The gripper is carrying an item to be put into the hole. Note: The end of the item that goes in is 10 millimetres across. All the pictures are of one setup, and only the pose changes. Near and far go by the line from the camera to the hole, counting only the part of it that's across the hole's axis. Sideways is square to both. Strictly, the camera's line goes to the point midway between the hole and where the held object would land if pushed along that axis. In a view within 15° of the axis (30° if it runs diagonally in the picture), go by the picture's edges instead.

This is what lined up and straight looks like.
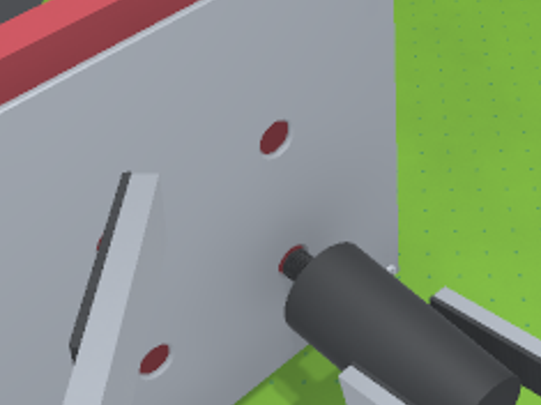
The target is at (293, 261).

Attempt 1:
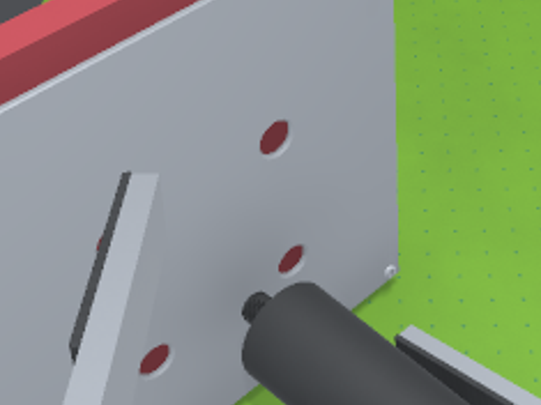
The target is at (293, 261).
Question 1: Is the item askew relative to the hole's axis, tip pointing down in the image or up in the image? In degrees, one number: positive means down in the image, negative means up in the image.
3
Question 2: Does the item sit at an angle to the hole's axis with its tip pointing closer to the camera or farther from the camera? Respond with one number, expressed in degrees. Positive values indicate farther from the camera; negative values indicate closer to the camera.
4
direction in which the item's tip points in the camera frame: [-0.68, -0.39, 0.61]
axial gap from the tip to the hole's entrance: 5.6 mm

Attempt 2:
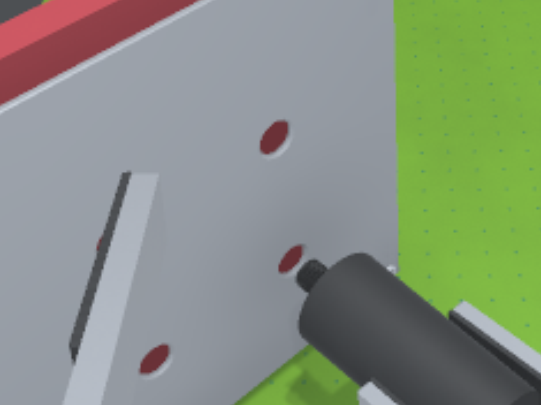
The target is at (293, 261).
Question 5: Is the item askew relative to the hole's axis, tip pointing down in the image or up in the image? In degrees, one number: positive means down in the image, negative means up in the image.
0
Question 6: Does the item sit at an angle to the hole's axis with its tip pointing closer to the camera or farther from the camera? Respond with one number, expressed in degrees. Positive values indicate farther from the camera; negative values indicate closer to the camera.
0
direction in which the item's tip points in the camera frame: [-0.68, -0.46, 0.57]
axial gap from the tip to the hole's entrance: 6.4 mm

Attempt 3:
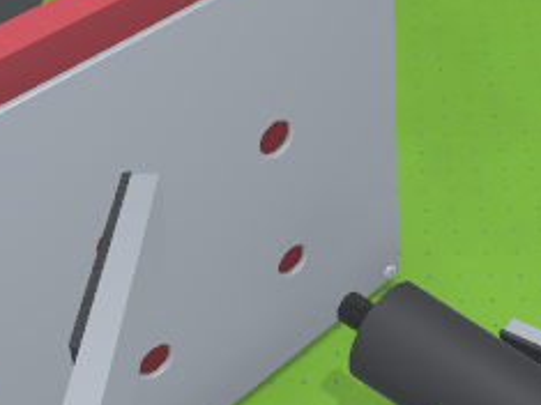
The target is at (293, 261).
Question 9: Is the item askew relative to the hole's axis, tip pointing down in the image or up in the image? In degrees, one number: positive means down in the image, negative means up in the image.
6
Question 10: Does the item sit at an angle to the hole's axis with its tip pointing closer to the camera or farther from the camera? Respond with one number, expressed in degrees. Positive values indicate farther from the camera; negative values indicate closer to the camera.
-3
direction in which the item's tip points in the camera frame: [-0.76, -0.40, 0.52]
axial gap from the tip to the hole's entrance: 24.0 mm

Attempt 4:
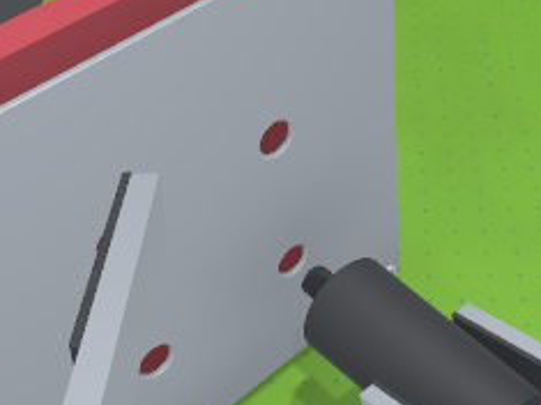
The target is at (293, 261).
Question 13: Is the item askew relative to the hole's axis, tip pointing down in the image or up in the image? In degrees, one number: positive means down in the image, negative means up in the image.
0
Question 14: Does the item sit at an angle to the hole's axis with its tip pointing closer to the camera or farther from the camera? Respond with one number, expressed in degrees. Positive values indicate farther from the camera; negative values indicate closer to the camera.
2
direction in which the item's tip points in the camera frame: [-0.67, -0.44, 0.60]
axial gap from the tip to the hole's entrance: 9.4 mm

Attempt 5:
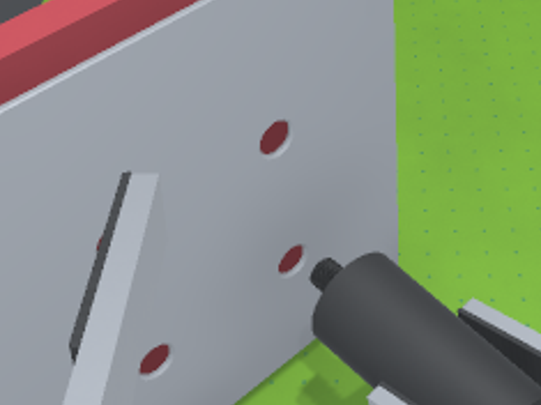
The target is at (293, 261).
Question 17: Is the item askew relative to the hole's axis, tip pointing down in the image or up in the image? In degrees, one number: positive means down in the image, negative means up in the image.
-1
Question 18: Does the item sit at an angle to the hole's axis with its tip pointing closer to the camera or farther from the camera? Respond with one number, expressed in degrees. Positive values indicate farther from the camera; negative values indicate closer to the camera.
1
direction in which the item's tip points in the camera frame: [-0.66, -0.47, 0.59]
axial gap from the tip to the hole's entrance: 10.5 mm
